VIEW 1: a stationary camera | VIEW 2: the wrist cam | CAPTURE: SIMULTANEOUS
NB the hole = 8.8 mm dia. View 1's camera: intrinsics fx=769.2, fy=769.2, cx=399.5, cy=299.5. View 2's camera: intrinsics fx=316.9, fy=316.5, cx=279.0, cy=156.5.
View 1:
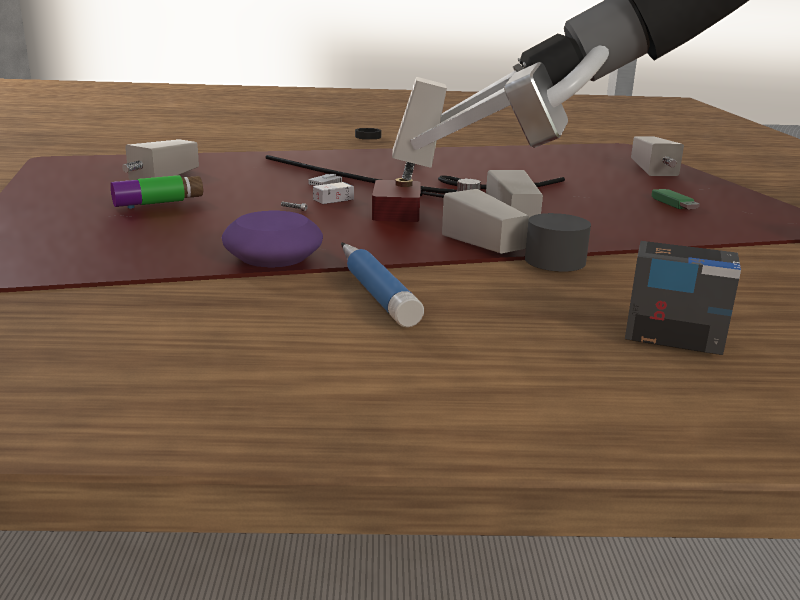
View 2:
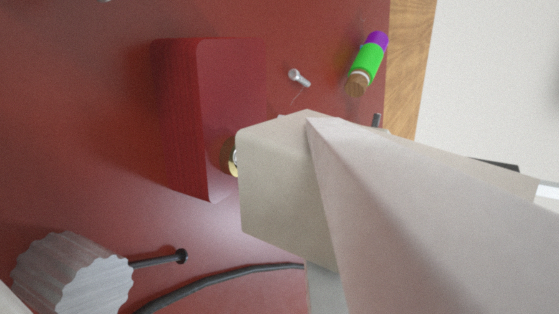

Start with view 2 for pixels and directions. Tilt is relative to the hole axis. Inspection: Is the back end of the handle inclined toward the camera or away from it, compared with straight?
The back end is inclined 11.2° toward the camera.
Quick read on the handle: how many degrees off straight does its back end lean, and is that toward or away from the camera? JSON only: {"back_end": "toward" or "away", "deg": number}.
{"back_end": "toward", "deg": 11.2}
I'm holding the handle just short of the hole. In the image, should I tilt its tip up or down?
Down
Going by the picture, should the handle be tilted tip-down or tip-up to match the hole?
tip-down
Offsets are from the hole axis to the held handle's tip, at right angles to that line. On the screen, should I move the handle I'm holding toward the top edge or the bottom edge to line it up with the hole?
bottom
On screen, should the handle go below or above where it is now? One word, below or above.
below
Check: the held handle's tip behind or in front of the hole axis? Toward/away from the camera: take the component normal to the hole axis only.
In front
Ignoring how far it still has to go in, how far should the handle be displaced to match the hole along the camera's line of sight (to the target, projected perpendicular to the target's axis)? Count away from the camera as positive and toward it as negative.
+2.5 mm
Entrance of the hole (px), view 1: [404, 179]
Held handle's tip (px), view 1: [406, 178]
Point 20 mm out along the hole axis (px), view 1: [404, 156]
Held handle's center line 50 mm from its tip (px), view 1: [421, 119]
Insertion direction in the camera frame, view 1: [-0.03, 0.92, 0.38]
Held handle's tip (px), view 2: [240, 155]
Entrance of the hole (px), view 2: [241, 157]
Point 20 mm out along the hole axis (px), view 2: [290, 168]
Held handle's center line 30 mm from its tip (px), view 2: [308, 179]
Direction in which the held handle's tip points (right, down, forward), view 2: [-0.74, -0.25, 0.62]
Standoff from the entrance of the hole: 1.3 mm
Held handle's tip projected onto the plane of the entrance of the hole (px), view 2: [237, 154]
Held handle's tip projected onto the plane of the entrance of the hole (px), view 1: [406, 180]
